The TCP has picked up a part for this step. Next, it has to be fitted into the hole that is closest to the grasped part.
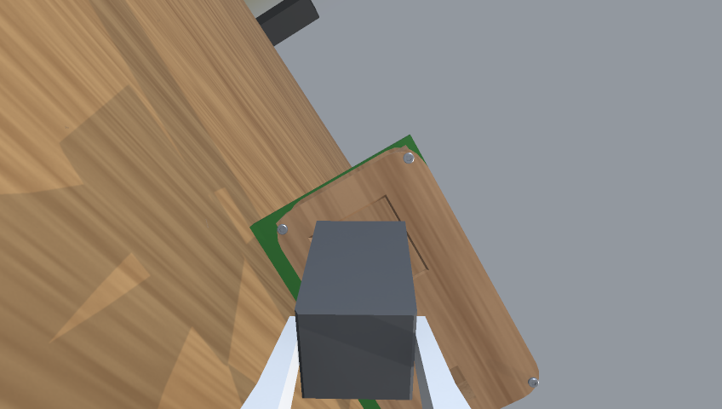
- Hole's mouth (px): (368, 254)
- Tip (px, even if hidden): (361, 257)
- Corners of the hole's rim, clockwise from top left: (311, 238), (384, 197), (426, 269), (353, 308)
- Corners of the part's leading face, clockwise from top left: (319, 221), (402, 222), (400, 291), (322, 290)
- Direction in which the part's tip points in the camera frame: [0.03, -0.42, 0.91]
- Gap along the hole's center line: 5 mm
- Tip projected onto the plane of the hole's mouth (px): (361, 254)
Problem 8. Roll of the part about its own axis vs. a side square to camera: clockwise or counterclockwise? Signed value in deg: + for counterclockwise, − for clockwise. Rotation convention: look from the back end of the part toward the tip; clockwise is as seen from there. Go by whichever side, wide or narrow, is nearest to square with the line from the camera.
3
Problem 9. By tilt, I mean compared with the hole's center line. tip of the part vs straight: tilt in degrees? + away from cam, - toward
-14°
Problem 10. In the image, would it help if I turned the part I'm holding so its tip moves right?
Yes
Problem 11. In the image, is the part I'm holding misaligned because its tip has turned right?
No
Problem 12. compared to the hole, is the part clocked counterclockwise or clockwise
clockwise
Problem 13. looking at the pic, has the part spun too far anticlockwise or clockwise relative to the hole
clockwise
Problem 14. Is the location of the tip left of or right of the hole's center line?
Left
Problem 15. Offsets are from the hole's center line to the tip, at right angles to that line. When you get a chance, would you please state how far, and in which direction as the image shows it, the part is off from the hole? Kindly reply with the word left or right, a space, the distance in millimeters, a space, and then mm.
left 3 mm
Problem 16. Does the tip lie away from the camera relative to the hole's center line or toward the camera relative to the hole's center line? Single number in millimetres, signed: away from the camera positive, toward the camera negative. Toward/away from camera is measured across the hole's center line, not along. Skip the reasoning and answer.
1
